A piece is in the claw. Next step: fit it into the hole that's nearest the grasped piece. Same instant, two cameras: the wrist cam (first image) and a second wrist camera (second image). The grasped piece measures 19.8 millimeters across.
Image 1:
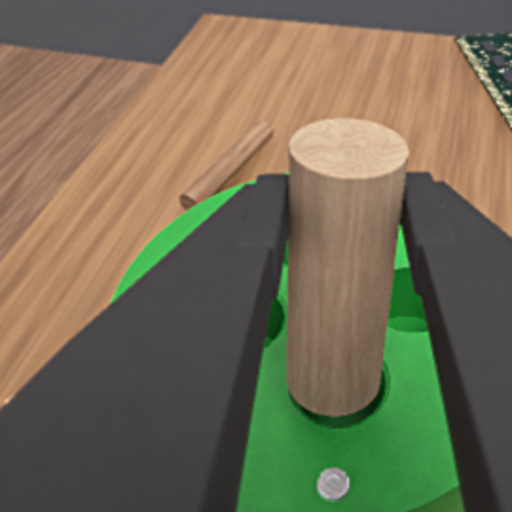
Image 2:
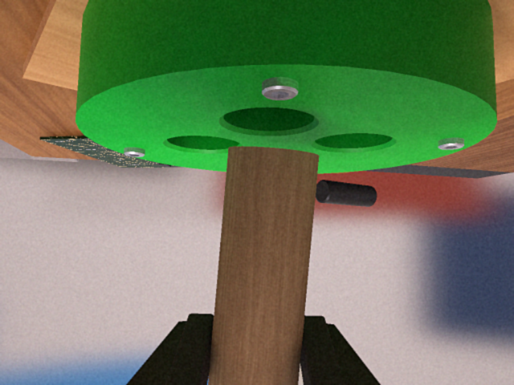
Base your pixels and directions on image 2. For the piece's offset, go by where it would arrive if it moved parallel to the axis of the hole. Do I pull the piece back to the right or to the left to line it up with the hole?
left
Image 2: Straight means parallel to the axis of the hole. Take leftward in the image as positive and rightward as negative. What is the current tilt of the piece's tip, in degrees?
-4°
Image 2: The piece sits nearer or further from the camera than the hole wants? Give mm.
Nearer, 4.0 mm.
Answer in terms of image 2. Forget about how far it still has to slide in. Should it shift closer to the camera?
No
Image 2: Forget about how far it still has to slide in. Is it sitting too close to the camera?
Yes
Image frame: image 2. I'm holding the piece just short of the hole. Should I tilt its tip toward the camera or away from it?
Away from the camera.
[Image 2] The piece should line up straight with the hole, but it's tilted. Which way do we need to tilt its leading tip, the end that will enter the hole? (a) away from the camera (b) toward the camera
a
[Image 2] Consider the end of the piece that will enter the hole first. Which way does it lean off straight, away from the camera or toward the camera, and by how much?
Toward the camera, 7°
